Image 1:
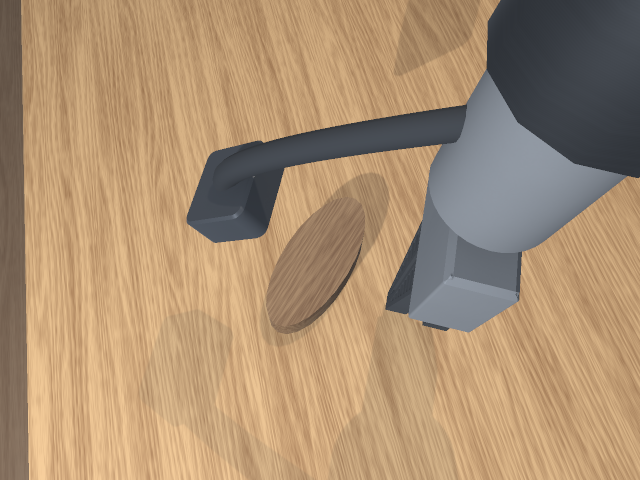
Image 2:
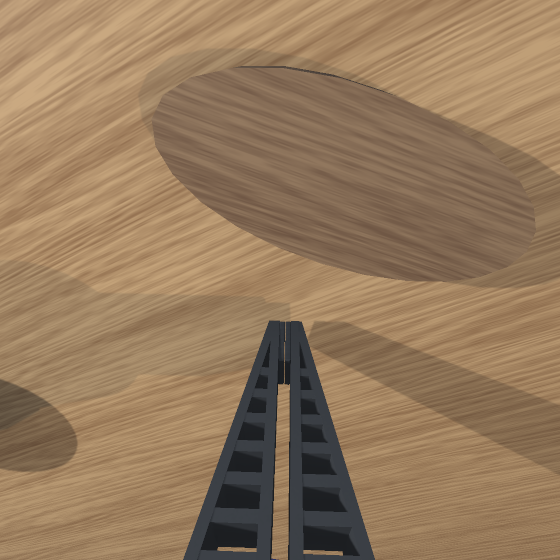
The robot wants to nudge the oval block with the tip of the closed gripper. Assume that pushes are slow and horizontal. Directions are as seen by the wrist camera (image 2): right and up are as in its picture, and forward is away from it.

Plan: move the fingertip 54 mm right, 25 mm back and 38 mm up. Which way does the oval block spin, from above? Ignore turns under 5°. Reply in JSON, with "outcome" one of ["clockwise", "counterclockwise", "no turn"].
{"outcome": "counterclockwise"}

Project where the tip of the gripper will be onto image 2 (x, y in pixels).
(440, 236)

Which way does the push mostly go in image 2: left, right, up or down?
right

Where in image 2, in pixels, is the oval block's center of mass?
(350, 180)

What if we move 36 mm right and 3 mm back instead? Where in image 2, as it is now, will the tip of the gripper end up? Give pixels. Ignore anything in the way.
(372, 334)

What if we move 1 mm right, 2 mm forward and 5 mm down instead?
(286, 344)
